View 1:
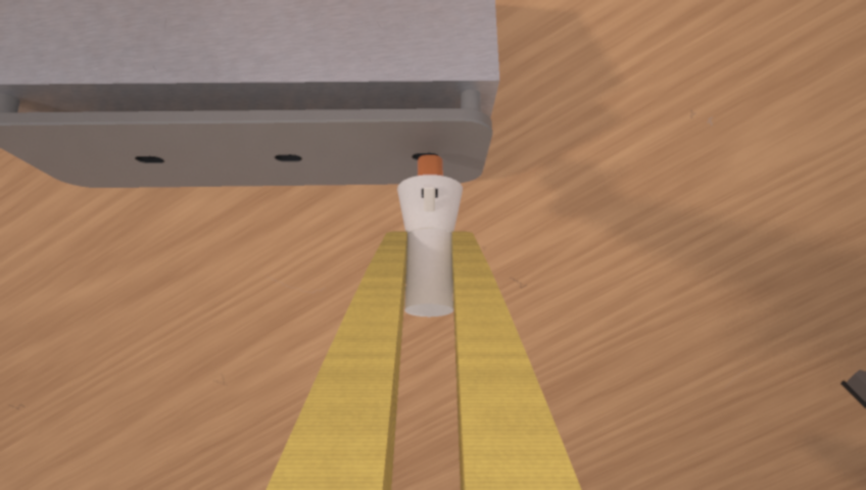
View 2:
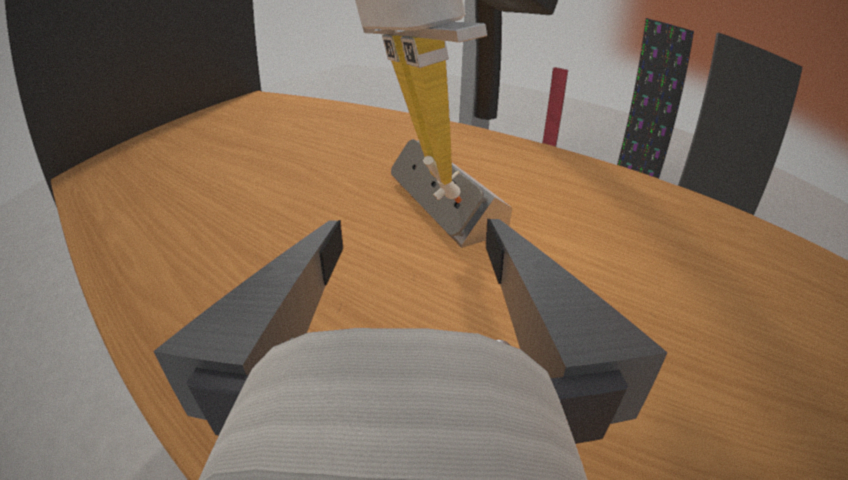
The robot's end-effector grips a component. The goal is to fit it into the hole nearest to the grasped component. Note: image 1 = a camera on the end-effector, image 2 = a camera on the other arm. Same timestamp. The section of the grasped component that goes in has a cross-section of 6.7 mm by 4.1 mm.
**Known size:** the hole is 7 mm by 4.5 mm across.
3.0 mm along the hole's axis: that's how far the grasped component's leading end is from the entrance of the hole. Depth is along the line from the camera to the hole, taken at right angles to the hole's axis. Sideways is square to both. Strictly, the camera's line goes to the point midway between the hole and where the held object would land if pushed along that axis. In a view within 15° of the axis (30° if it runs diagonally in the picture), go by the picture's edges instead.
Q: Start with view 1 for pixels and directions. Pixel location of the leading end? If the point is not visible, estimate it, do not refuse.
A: [430, 160]
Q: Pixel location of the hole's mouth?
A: [425, 156]
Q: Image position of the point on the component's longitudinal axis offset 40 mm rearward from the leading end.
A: [429, 293]
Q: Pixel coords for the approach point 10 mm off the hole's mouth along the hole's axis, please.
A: [425, 190]
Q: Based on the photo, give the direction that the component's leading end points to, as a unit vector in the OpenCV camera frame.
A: [0.00, -0.83, 0.55]
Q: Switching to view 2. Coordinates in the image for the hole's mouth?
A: [456, 205]
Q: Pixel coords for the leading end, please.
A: [458, 200]
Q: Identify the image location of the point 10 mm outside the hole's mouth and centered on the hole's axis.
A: [448, 200]
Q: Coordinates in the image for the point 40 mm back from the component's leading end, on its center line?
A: [431, 164]
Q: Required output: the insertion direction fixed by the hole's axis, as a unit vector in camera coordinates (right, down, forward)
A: [0.71, 0.29, 0.65]
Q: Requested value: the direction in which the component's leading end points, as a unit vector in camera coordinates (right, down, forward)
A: [0.51, 0.54, 0.67]
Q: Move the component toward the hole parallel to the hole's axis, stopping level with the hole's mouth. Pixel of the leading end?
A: [460, 201]
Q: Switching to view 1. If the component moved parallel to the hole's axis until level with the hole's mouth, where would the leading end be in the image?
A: [430, 150]
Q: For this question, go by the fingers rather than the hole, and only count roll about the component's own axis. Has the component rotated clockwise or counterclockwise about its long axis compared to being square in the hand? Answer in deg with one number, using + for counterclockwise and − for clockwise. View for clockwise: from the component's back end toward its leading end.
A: 0.0
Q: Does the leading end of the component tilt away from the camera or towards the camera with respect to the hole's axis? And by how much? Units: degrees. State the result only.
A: Away, 18.5°
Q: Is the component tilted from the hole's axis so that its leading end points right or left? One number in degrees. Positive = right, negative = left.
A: 1.3
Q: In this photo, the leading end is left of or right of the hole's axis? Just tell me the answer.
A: Right
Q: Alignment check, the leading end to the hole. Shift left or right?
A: Left
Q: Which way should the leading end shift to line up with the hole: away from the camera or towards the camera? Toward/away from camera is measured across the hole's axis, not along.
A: Away
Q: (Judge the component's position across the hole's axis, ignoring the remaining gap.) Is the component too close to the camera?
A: Yes.
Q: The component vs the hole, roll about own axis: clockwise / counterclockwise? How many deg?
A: Counterclockwise, 0.8°
